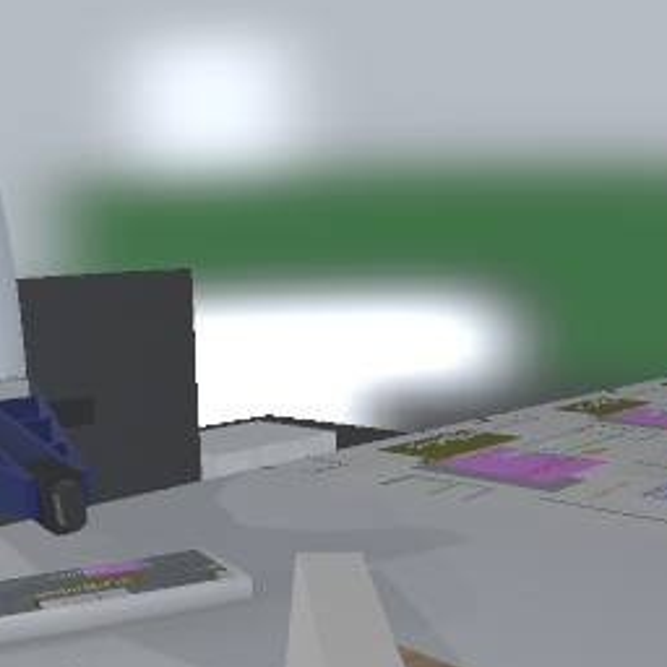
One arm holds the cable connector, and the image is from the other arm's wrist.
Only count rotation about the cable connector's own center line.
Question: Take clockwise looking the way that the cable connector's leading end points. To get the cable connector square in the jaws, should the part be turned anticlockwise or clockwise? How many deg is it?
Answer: anticlockwise, 7°
